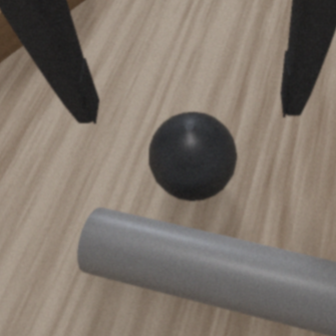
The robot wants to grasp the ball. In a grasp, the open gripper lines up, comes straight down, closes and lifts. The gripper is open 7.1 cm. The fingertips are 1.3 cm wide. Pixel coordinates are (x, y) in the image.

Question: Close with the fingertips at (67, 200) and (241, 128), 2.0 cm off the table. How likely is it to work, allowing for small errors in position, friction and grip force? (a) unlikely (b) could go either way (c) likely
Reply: c
